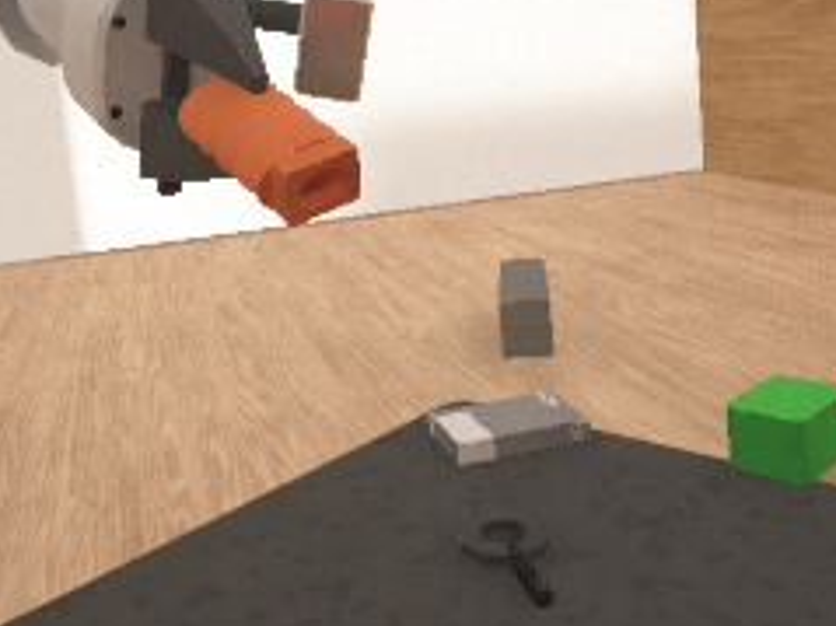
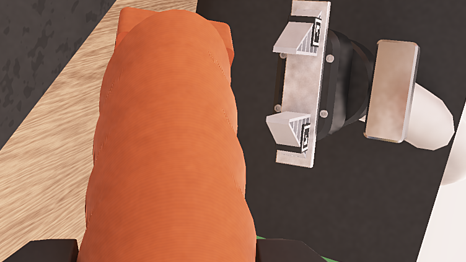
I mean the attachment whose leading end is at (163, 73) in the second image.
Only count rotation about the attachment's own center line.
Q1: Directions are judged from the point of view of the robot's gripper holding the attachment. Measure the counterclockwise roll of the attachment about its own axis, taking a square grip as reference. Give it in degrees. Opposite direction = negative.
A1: -12
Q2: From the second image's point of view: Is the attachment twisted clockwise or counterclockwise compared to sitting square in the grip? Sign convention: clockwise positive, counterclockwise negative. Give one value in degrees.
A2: 12
